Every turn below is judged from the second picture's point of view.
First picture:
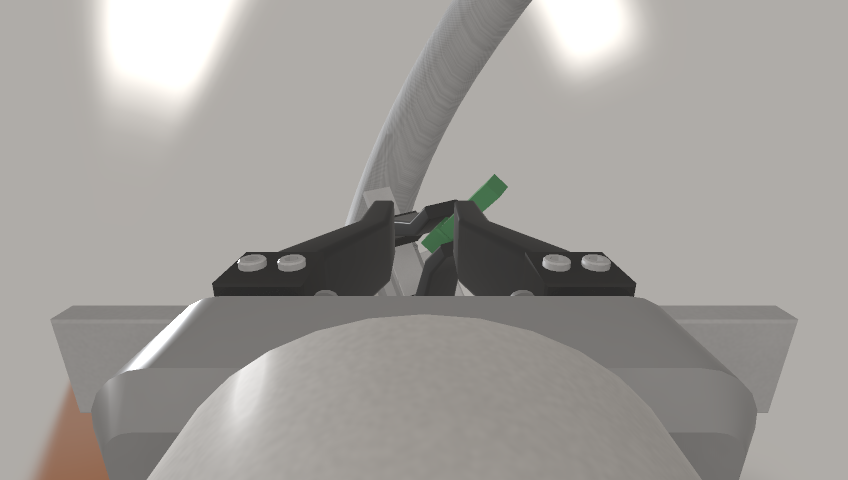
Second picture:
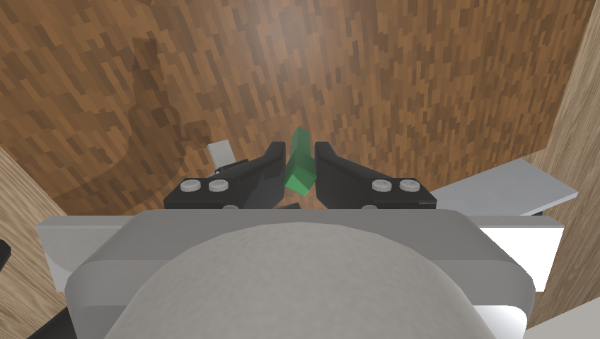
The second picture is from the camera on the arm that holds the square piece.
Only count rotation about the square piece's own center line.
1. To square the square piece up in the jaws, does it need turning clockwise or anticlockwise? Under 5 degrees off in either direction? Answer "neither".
Anticlockwise
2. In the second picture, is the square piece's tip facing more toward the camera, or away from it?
Away
